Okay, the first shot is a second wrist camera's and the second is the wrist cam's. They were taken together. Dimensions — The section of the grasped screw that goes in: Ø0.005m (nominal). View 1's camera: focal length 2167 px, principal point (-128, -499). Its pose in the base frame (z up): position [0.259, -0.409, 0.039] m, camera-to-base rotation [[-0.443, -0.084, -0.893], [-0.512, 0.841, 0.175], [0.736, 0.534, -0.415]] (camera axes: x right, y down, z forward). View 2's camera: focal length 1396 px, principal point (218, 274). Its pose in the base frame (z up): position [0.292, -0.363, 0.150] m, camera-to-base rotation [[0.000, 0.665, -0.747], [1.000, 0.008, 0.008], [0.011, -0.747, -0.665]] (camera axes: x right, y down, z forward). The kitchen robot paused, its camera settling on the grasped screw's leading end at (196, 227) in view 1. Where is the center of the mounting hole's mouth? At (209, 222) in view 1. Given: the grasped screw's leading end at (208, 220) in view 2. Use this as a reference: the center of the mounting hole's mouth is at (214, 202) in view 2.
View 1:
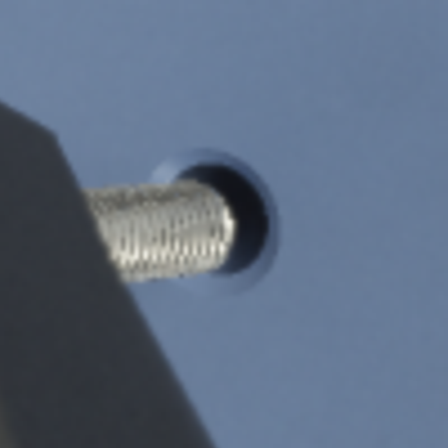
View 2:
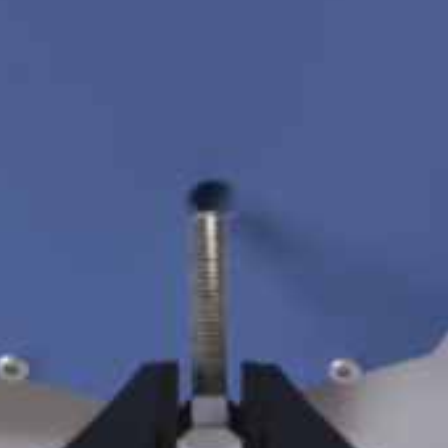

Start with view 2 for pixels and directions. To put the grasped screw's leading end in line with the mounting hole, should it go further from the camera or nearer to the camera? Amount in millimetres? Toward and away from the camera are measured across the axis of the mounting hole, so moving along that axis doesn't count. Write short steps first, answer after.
View 2: tip at (208, 220), mounting hole at (214, 202)
View 1: tip at (196, 227), mounting hole at (209, 222)
Let g be the gap along the axis, d the offset away from view 2's camera, and s the offset to the right in view 2
s ≈ -0.9 mm
In view 2 it looks 2.5 mm out along the axis: 0.63 g + 0.78 d = 2.5
In view 1 it looks -0.2 mm across the axis (down is positive): -0.95 d + 0.31 s = -0.2
Solving: g = 4.1 mm, d = -0.1 mm
So: 0.1 mm further

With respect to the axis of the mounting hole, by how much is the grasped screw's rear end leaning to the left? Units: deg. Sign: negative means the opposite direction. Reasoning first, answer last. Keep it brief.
Tip at (208, 220)
30 mm back along its center line: (209, 408)
If it were straight, that would be at (206, 372)
The difference has a component of 2.4 px to the right
At about 7.82 px/mm, that's 2.4 / 7.82 = 0.3 mm
Its rear end leans asin(0.3 / 30) = 1° that way, so its tip points to the left
So: -1

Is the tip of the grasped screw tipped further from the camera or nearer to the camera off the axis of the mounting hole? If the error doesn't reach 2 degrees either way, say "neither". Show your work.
If it were straight, the grasped screw would be seen about 39° from end-on
It's seen about 54° from end-on
Its rear end leans 54 - 39 = 15° further from the camera, so its tip points nearer to the camera
So: nearer

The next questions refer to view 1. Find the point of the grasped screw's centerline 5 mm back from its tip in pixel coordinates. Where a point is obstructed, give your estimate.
(149, 231)

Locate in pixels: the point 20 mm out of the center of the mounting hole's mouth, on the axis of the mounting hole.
(87, 309)

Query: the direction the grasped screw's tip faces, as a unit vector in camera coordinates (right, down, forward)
[0.62, 0.21, 0.75]

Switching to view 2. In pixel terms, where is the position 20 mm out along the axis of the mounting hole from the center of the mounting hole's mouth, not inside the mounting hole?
(214, 296)

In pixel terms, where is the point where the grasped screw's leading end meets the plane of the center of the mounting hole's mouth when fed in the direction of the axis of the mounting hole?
(208, 202)

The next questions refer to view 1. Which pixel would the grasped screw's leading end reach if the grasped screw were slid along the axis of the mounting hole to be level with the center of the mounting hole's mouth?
(218, 212)
